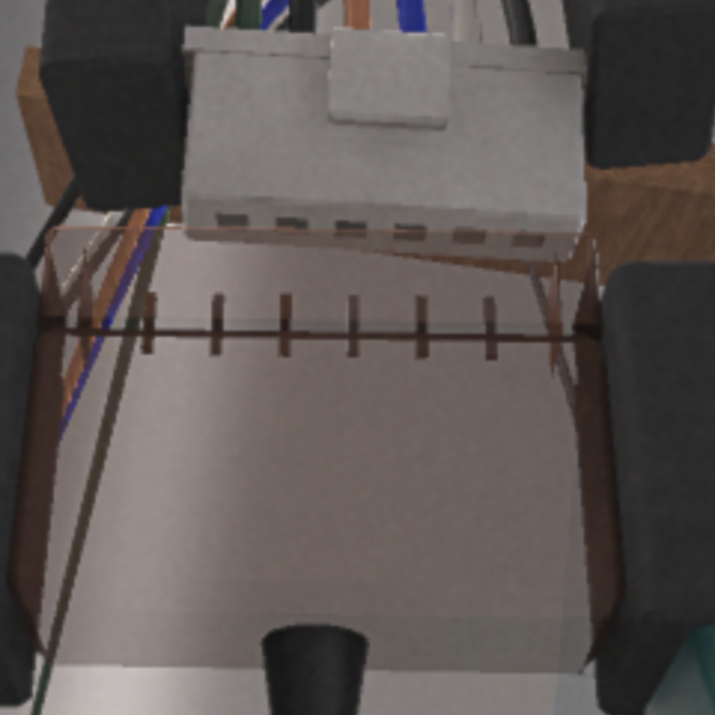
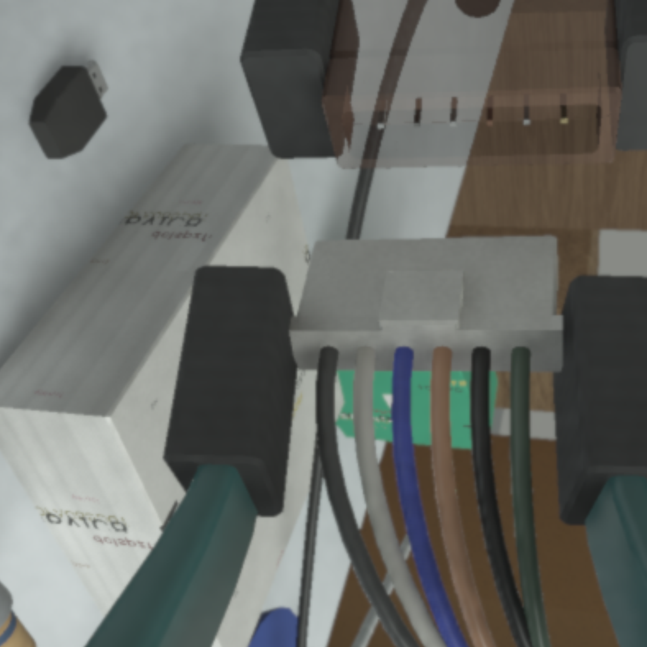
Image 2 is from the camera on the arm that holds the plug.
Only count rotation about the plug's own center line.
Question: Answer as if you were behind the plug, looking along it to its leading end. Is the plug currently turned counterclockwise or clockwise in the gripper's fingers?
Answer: counterclockwise
